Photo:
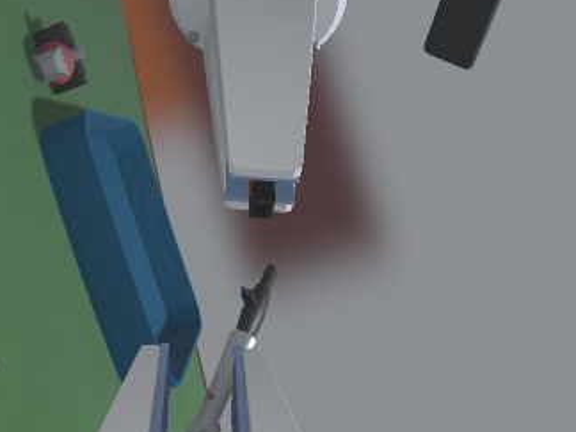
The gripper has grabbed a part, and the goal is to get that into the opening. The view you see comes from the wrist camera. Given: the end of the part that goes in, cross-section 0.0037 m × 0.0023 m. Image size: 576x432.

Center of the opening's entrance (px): [262, 210]
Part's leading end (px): [272, 269]
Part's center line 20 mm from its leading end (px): [241, 341]
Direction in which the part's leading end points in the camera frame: [0.35, -0.71, 0.61]
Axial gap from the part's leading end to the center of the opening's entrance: 17.2 mm
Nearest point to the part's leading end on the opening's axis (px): [263, 269]
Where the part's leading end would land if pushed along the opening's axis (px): [270, 210]
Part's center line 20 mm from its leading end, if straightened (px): [274, 348]

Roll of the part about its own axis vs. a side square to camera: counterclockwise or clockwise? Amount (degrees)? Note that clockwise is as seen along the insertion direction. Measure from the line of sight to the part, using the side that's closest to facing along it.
Can't tell exactly from this view: somewhere between 10 degrees counterclockwise and 54 degrees counterclockwise. A closer look or another angle would help.

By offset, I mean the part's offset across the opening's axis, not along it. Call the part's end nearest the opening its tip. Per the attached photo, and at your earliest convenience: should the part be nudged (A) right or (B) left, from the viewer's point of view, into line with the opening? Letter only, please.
B

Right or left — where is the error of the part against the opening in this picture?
Right

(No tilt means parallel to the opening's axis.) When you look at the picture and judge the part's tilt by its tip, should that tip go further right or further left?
The tip should go further left.

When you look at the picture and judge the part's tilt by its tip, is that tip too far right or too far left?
The tip is too far right.

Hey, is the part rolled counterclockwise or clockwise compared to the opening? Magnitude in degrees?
Unclear from this view: somewhere between 3 degrees counterclockwise and 47 degrees counterclockwise. A closer look or another angle would help.

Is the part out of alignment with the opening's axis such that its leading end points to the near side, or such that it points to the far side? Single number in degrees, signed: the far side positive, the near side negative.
3

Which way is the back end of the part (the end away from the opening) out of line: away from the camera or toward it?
Toward it

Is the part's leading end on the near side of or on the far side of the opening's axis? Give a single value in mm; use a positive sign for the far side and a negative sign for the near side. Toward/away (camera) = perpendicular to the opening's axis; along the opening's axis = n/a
-0.1

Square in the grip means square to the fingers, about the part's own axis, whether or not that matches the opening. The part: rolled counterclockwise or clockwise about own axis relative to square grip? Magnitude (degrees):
Can't tell exactly from this view: probably between 12 degrees clockwise and 32 degrees counterclockwise. A closer look or another angle would help.
